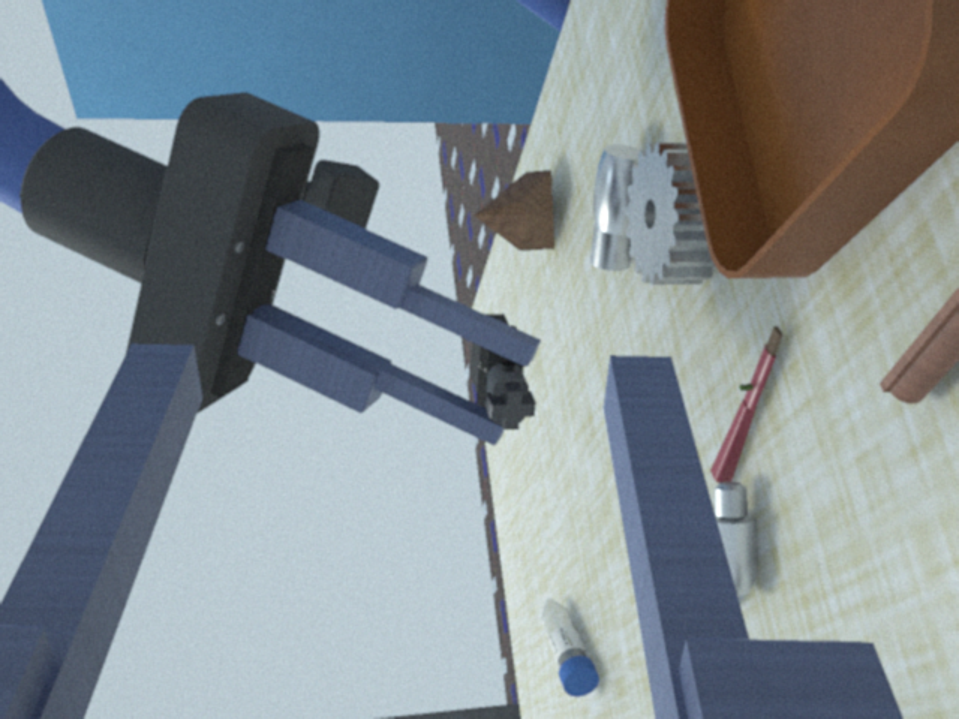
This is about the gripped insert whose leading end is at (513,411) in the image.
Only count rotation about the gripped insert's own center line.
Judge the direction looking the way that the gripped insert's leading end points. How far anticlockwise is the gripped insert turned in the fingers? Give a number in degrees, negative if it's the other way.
-16
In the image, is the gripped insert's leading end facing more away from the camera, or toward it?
toward
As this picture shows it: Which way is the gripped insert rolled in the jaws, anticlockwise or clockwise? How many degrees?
16° anticlockwise
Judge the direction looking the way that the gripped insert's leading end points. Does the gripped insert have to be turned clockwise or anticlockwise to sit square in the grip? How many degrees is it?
16° anticlockwise
